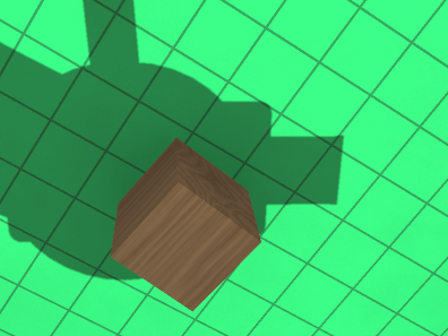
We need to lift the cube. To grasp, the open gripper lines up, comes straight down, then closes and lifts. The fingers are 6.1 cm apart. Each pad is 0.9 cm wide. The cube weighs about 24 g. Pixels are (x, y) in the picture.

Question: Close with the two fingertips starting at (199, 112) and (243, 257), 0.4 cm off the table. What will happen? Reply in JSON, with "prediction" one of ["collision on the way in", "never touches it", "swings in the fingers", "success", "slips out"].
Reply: {"prediction": "slips out"}
